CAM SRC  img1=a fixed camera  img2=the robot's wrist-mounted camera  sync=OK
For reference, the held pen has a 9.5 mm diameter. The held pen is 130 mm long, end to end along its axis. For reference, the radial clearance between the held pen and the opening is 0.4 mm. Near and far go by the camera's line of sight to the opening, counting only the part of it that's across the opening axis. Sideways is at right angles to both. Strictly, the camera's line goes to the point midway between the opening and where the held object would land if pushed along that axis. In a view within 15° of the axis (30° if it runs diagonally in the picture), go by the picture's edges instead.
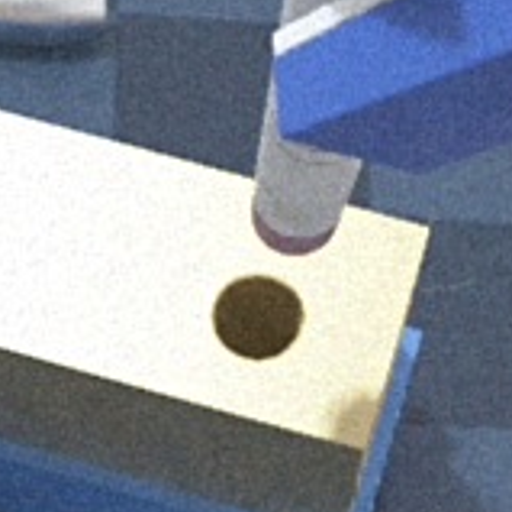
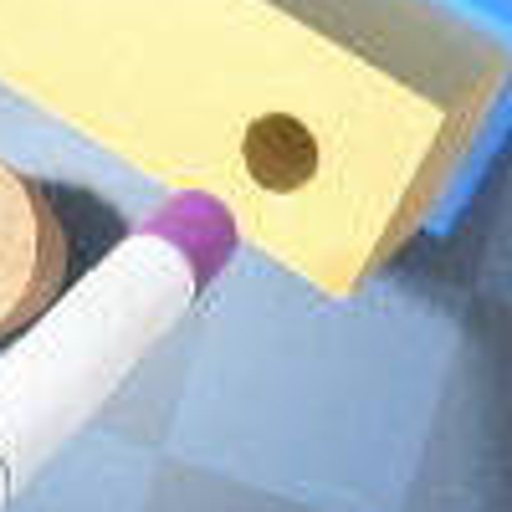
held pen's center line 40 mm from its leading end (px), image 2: [23, 409]
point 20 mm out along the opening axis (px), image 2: [219, 192]
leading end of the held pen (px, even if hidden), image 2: [201, 225]
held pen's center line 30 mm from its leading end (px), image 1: [309, 158]
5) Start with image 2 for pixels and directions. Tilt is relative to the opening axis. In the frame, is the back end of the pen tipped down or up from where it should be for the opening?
down
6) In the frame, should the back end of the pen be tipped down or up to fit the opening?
up
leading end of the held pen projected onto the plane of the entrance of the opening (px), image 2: [301, 157]
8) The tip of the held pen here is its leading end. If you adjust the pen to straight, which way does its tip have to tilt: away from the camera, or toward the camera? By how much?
Away from the camera, 7 degrees
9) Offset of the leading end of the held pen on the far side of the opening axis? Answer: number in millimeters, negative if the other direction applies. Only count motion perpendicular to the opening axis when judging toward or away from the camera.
-2.4
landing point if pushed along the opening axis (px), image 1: [284, 312]
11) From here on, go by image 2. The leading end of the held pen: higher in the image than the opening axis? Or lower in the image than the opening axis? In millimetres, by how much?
lower, 1.9 mm
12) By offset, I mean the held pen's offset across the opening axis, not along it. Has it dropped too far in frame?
Yes
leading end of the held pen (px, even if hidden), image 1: [294, 214]
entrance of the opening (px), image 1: [257, 316]
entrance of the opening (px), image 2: [278, 154]
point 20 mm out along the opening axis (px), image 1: [262, 259]
